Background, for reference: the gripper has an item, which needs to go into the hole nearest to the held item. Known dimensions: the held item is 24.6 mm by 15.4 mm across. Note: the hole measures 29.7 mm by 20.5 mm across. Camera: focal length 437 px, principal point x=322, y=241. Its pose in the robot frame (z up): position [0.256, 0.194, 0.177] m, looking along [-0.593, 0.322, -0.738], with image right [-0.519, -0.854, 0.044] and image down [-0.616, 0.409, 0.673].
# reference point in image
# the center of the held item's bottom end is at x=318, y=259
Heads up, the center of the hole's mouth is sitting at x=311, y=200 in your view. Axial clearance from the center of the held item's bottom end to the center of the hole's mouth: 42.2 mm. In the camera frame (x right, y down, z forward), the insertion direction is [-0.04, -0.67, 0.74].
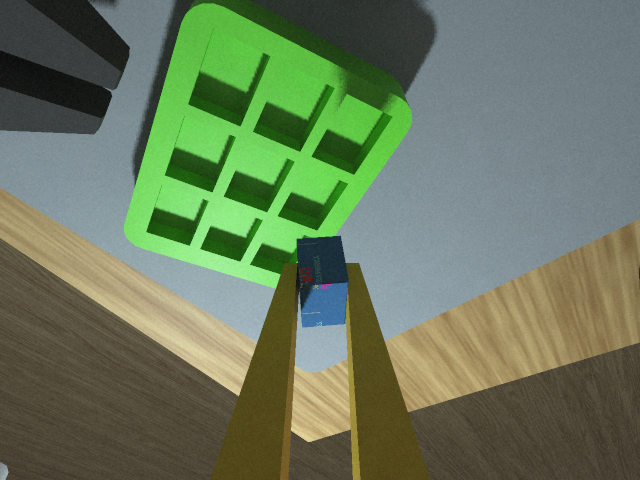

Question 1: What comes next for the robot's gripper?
Swing the item's rear end 3.2° left and 4.0° to the near side, pivoting on its leading end. Roll it 27.3° clockwise, as seen from its rear end. Move the item 5 mm to the far side. Then push it straight in.
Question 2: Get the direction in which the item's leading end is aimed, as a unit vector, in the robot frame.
[0.09, 0.01, -1.00]
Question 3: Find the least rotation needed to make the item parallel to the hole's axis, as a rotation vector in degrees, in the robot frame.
[-1, 5, 0]
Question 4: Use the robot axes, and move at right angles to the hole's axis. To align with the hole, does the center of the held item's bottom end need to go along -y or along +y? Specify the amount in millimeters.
+y, 4 mm
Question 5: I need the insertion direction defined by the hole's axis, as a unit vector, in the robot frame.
[0.00, 0.00, -1.00]
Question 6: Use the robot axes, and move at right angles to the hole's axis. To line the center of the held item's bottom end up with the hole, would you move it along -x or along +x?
-x
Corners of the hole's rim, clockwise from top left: x=305, y=166, x=348, y=183, x=317, y=230, x=277, y=216
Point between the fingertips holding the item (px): x=321, y=275
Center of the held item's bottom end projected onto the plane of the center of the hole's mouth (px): x=314, y=191
